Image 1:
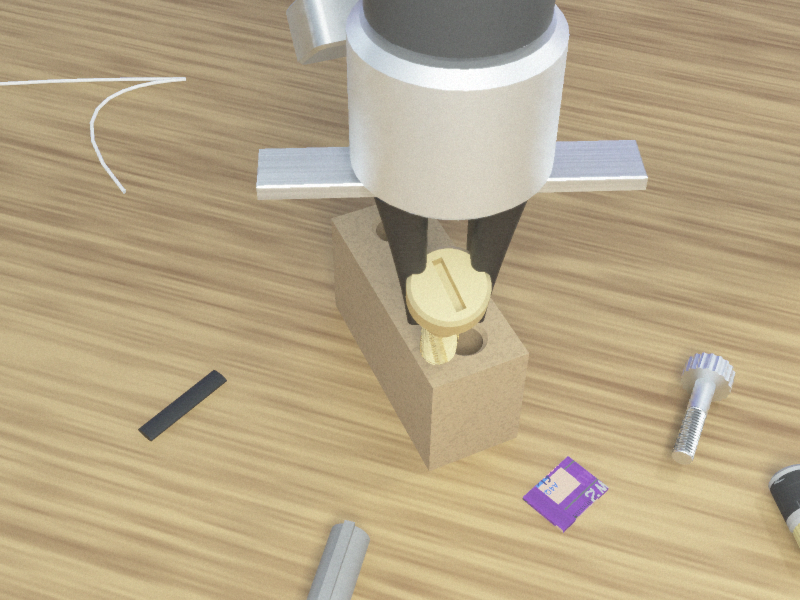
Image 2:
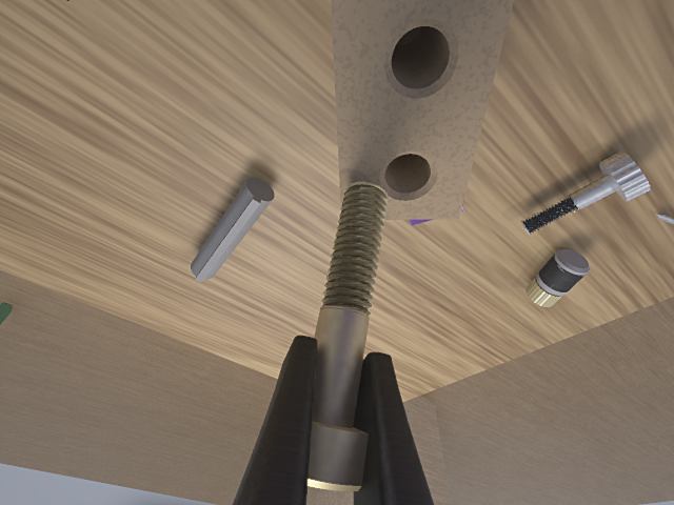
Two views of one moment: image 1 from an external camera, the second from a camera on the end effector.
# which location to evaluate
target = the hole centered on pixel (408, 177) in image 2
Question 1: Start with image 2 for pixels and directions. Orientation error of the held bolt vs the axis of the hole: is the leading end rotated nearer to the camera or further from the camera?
Nearer
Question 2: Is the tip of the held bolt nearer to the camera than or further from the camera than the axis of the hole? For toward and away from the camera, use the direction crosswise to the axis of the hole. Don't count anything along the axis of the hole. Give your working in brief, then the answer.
Image 2: leading end at (366, 193), hole at (408, 177)
Image 1: leading end at (437, 347), hole at (464, 337)
Let g be the gap along the axis, d the offset away from image 2's camera, and s the offset to the right in image 2
s ≈ -15.2 mm
In image 2 it looks 2.0 mm out along the axis: 0.54 g + 0.83 d + 0.09 s = 2.0
In image 1 it looks -5.0 mm out along the axis: 0.64 g - 0.6 d + 0.48 s = -5.0
Solving: g = 4.6 mm, d = 1.1 mm
Answer: Further
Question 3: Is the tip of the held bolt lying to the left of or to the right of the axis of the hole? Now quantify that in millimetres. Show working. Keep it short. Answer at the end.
Leading end at (366, 193), hole at (408, 177)
Gap along the axis ≈ 4.5 mm
Pushed straight in, it lands at (366, 186)
Its miss has a component of 42.7 px to the left
Scale that way ≈ 2.8 px/mm
Offset = 42.7 / 2.8 = 15.3 mm
Answer: 15.3 mm left
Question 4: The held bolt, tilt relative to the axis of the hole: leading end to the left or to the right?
Right
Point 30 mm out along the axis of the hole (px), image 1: (468, 291)
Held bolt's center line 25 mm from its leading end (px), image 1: (440, 331)
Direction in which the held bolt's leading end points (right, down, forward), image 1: [-0.02, 0.30, 0.95]
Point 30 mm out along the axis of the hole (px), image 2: (419, 232)
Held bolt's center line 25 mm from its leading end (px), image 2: (354, 257)
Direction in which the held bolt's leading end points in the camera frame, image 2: [0.19, -0.91, 0.37]
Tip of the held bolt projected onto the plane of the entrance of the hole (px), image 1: (437, 354)
